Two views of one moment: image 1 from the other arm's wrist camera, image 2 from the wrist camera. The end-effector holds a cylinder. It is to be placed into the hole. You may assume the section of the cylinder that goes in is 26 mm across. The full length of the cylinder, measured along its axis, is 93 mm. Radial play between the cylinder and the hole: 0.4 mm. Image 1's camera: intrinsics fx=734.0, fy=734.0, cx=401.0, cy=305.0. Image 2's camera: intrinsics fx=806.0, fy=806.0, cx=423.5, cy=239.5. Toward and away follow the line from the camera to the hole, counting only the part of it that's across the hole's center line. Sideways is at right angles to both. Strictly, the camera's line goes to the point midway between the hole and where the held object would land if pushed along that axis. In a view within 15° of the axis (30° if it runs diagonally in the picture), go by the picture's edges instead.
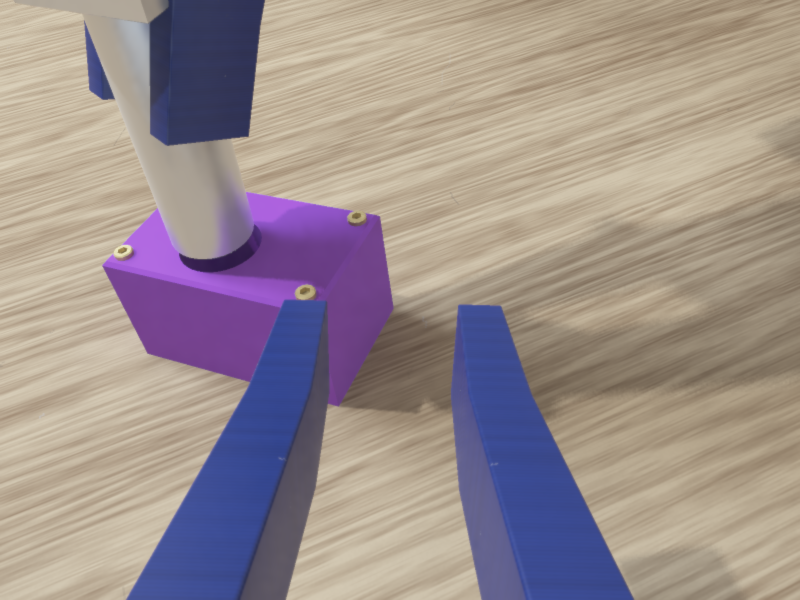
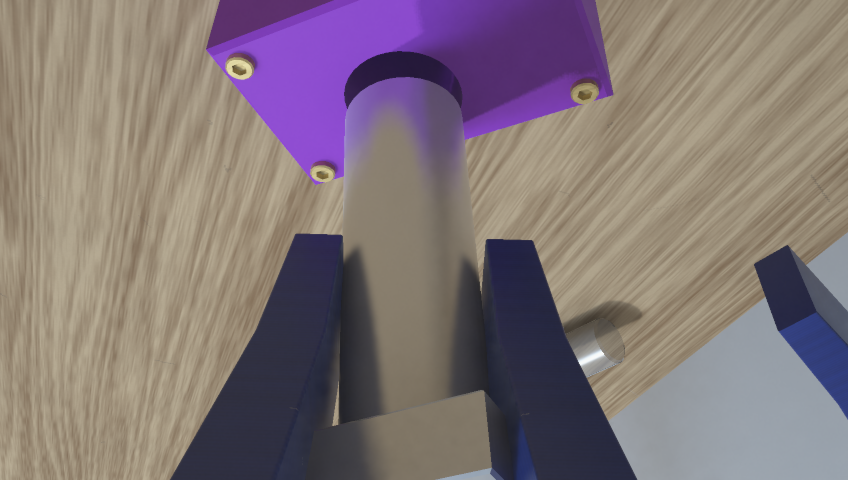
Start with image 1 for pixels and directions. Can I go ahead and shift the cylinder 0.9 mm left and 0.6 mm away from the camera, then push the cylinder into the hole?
No. That move goes the wrong way. Tilt the cylinder's back end 3° away from the camera, pivoting on its tip. Move the cylinder 0.9 mm right and 0.6 mm away from the camera. Then push it straight in.
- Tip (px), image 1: [214, 234]
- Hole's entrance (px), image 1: [220, 244]
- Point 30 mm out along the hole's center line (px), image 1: [192, 165]
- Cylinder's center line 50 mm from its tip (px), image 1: [167, 94]
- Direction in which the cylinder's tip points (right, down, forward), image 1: [0.06, 0.67, 0.74]
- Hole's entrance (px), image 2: [403, 98]
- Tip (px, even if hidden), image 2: [403, 116]
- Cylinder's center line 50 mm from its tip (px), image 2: [411, 303]
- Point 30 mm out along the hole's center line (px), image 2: [398, 198]
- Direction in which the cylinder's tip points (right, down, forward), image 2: [-0.04, -0.79, 0.62]
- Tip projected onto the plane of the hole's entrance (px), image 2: [404, 102]
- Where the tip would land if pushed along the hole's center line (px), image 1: [218, 246]
